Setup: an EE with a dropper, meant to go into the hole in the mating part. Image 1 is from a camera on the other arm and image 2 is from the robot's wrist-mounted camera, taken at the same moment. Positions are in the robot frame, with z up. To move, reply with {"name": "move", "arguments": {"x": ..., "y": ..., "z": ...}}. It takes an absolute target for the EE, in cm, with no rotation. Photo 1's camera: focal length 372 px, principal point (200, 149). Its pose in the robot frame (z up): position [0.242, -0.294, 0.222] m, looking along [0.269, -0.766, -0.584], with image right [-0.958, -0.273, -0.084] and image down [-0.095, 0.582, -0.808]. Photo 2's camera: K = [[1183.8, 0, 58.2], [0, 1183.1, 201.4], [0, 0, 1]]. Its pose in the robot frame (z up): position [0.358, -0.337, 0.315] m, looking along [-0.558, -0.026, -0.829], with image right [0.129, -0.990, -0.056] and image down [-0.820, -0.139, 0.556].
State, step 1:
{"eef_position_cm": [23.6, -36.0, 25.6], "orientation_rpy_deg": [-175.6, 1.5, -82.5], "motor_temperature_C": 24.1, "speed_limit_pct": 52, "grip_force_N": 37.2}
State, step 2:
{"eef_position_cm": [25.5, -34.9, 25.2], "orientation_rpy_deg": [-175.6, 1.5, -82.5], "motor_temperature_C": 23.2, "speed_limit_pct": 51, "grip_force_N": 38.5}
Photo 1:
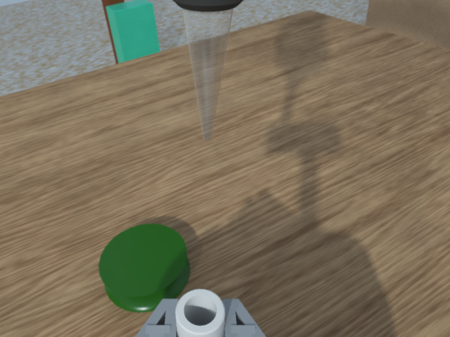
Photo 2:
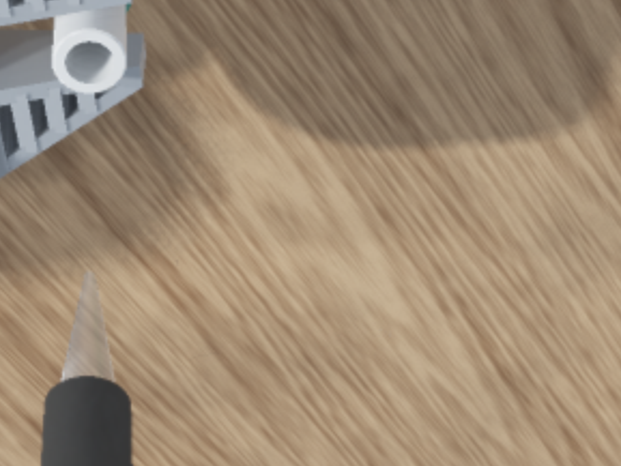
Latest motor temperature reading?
23.2 C

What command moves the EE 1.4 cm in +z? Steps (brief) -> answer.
Now at [25.5, -34.9, 25.2]
Move by [0.0, 0.0, 1.4]
x: 25.5 + 0.0 = 25.5
y: -34.9 + 0.0 = -34.9
z: 25.2 + 1.4 = 26.6
Final answer: {"name": "move", "arguments": {"x": 25.5, "y": -34.9, "z": 26.6}}
